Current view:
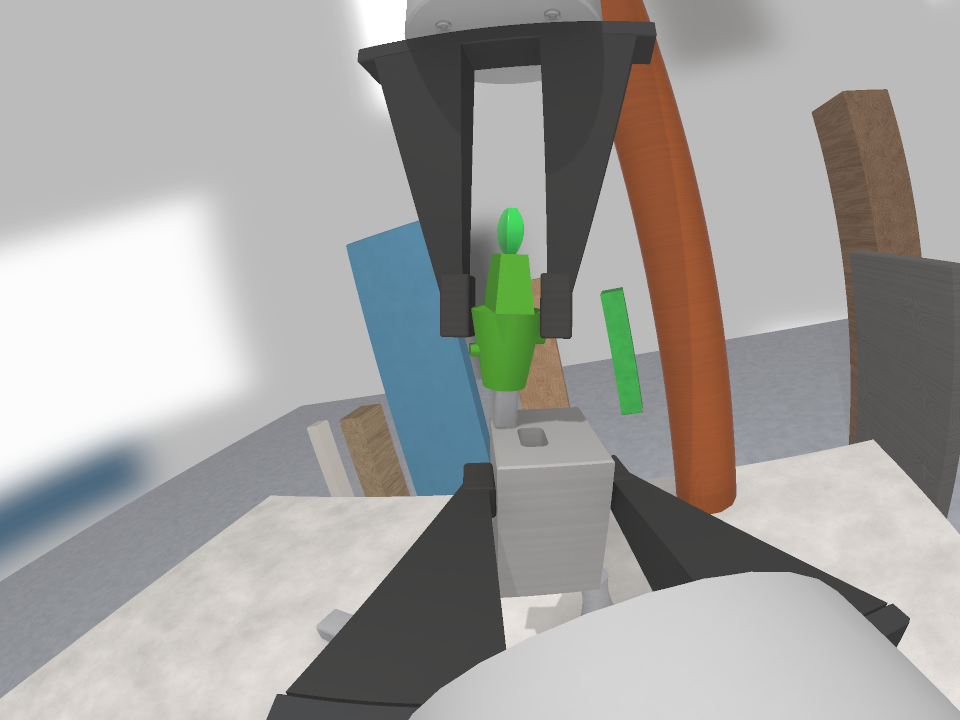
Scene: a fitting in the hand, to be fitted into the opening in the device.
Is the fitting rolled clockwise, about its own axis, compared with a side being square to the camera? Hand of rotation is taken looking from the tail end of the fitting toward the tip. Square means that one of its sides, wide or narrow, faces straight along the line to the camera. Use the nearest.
no

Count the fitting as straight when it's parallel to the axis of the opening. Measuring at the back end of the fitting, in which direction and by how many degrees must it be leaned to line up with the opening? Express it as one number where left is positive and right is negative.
+3.0°

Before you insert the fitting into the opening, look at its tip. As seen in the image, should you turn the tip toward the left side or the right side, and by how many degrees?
The right side, 3.0 degrees

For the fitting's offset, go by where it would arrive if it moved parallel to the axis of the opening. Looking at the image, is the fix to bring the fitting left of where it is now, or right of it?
The fix is to bring it right.
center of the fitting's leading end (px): (502, 420)
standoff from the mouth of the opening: 0.4 mm
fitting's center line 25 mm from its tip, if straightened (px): (501, 342)
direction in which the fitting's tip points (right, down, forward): [-0.03, 0.97, 0.23]

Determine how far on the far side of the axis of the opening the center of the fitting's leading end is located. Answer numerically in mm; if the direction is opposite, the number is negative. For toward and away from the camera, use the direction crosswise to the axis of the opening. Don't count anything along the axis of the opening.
12.4
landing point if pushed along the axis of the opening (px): (502, 421)
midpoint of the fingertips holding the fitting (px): (506, 337)

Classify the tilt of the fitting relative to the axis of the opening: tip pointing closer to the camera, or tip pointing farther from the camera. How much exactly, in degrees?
1.0° closer

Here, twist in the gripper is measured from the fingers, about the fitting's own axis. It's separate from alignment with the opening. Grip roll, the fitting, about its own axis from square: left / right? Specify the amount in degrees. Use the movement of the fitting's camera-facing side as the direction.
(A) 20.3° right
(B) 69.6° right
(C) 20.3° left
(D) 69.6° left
A
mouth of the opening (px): (532, 436)
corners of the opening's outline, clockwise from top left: (516, 428), (542, 427), (549, 446), (521, 447)
